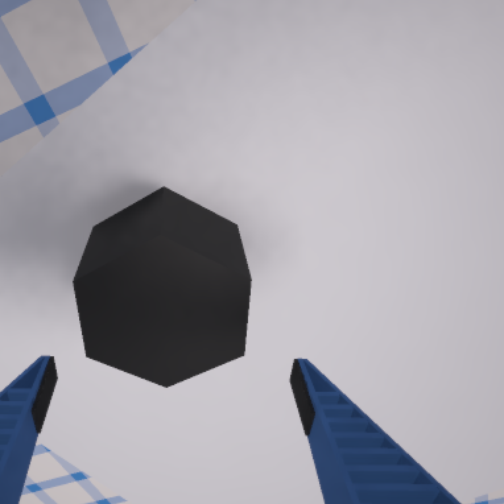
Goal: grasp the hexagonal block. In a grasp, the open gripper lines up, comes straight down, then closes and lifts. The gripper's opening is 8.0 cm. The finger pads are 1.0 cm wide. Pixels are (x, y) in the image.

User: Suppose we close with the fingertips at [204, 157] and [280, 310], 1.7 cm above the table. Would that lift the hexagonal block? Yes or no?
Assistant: No
